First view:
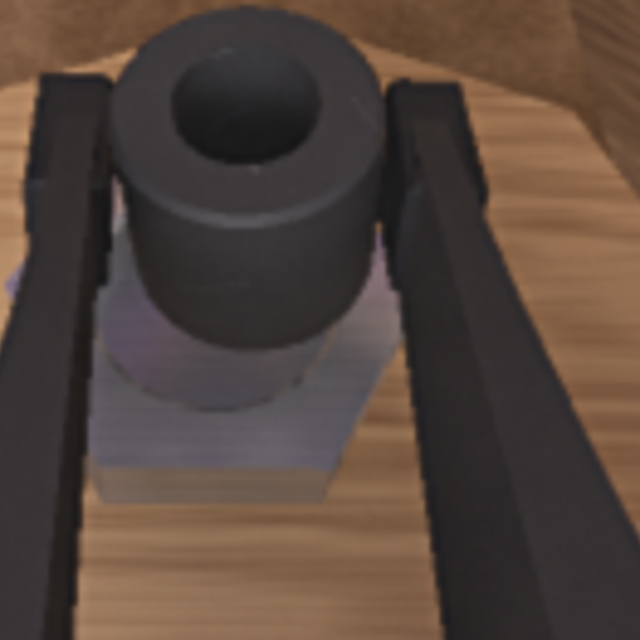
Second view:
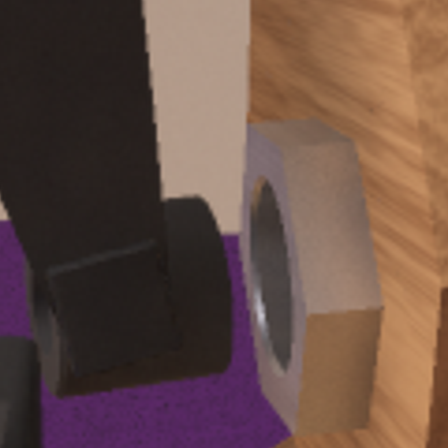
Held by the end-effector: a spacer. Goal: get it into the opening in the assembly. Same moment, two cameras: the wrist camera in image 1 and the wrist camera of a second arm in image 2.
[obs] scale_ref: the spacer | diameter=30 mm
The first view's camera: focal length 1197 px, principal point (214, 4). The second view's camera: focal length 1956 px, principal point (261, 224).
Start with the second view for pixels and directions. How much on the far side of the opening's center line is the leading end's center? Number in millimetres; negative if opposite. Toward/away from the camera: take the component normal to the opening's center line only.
4.8
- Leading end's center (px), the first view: (253, 239)
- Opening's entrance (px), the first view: (214, 287)
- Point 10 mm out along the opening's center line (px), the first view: (217, 248)
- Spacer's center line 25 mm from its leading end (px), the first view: (246, 120)
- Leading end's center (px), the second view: (208, 284)
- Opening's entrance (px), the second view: (270, 276)
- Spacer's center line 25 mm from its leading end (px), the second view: (59, 305)
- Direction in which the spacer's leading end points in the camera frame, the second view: [0.95, -0.13, 0.27]
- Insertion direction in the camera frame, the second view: [0.98, -0.09, 0.19]
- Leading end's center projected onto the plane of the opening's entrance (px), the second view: (265, 279)
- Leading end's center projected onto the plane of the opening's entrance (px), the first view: (248, 277)
